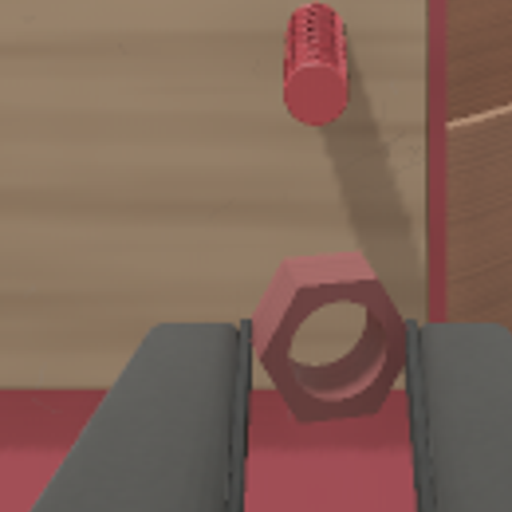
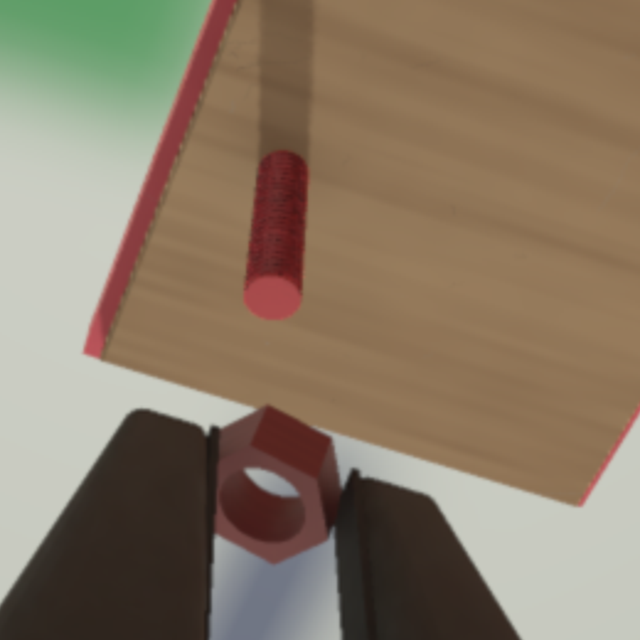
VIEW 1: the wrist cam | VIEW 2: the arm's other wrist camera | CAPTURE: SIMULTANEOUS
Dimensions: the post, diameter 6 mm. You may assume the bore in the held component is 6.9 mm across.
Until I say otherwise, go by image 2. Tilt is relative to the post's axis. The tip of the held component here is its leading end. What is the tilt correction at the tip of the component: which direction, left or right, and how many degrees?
Left, 13.4°

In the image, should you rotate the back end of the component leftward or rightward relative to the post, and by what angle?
Rightward, 13.4°

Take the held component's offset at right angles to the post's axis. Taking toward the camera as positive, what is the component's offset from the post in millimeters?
7.5 mm

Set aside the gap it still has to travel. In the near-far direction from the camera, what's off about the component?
It's too near the camera.
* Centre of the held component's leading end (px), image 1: (320, 318)
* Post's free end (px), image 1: (315, 94)
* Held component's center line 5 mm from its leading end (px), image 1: (338, 350)
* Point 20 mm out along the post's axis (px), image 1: (316, 174)
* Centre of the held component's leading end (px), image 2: (280, 460)
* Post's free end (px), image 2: (272, 298)
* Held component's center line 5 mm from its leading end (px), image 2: (262, 505)
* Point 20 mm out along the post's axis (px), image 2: (259, 453)
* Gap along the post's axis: 27.7 mm
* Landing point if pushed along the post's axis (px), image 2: (295, 239)
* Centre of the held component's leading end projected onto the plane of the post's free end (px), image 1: (319, 179)

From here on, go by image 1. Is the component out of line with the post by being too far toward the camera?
No

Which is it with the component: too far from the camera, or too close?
Too far from the camera, 7.7 mm.
